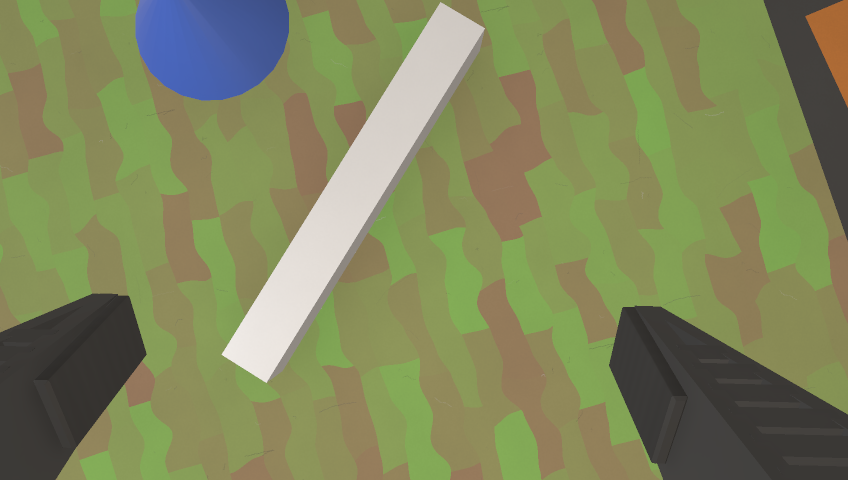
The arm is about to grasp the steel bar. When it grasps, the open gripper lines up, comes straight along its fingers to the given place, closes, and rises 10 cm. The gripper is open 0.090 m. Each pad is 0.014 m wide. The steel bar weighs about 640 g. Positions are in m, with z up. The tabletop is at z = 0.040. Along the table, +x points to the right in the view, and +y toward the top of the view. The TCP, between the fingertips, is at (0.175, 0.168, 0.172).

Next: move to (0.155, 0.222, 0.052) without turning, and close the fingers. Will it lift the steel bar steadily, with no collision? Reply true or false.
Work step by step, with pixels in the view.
Open fingertips: (255, 163) and (465, 167)
Their height above the table: 0.012 m
Way in: clear.
The fingers overlap it by 0.017 m from their tips.
Width at the pads: 0.034 m
Once gripped, the pads press on it about 30° from head-on.
Weight: about 640 g
Center of mass: (358, 193)
That's more twist than the pads can resist.
Answer: false
